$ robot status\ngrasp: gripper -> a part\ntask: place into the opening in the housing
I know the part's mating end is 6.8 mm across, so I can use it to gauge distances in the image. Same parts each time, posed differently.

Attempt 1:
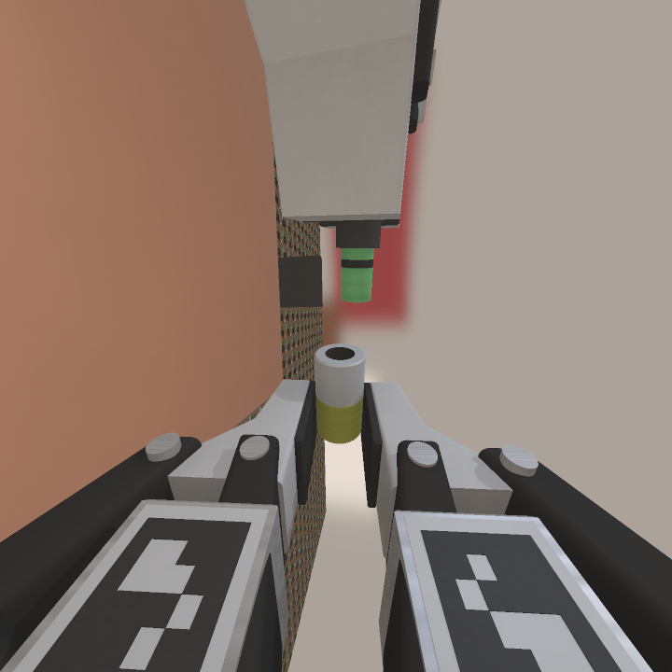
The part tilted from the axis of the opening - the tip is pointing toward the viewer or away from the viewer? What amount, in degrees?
0°
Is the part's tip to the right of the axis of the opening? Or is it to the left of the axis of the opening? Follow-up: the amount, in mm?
Right, 3.5 mm
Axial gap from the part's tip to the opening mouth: 14.6 mm

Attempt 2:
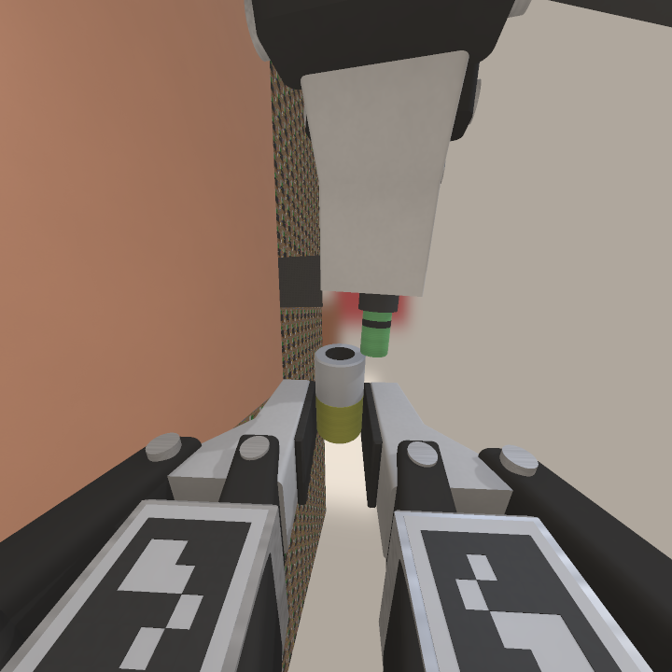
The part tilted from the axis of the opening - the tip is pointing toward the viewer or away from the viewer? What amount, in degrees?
Toward, 7°
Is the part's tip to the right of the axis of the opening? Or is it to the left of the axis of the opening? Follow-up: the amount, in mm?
Right, 8.4 mm
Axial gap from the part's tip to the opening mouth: 1.2 mm

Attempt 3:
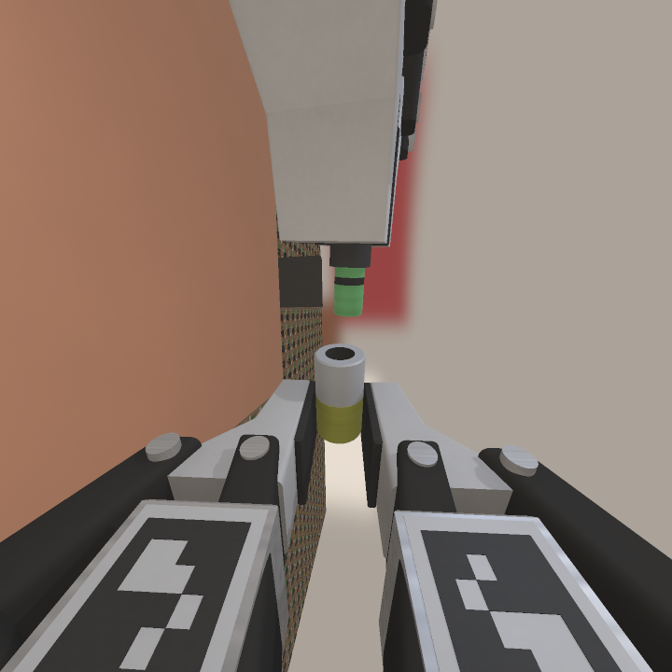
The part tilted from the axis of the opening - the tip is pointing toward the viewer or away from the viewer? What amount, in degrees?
Toward, 2°
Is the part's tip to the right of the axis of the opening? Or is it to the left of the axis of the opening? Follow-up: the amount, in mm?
Right, 1.8 mm
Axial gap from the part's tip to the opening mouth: 10.7 mm

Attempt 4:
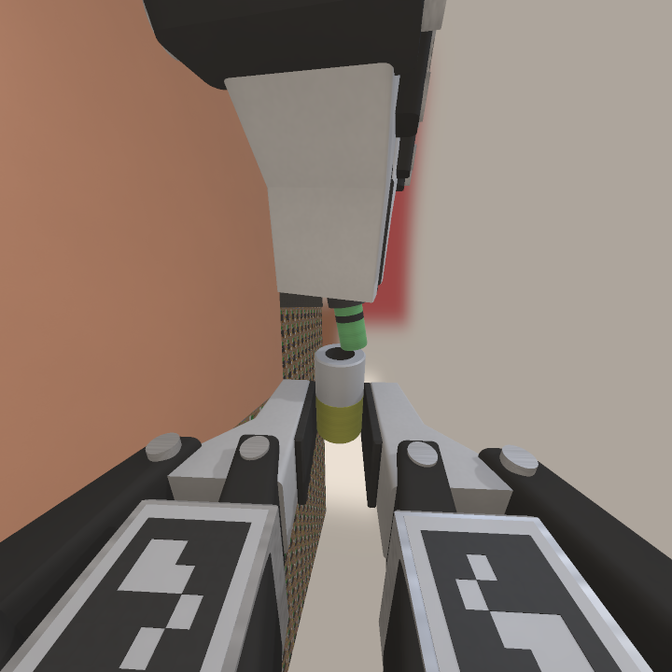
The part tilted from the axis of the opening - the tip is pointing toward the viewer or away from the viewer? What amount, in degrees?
Toward, 3°
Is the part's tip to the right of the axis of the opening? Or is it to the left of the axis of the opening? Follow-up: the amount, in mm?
Right, 3.5 mm
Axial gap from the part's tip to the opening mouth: 2.4 mm

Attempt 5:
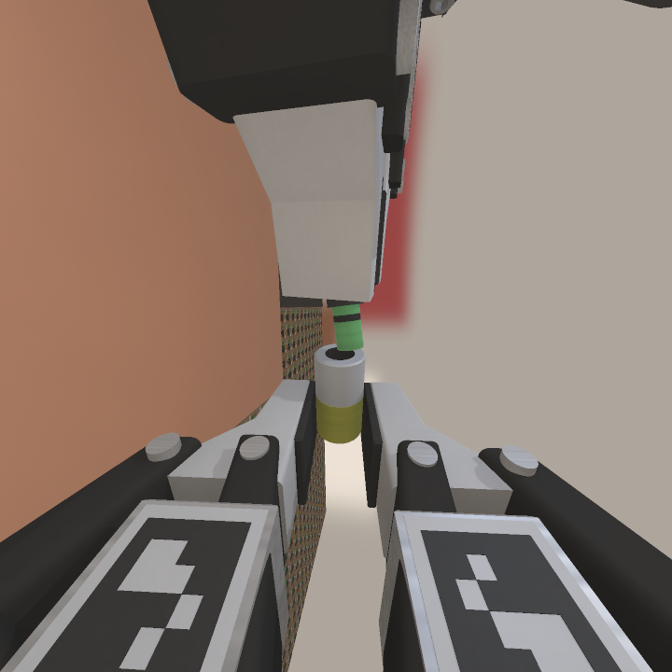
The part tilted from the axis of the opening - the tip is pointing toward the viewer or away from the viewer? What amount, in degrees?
Toward, 14°
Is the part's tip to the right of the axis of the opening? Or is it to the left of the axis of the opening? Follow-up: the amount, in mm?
Right, 2.6 mm
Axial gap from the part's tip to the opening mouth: 1.6 mm
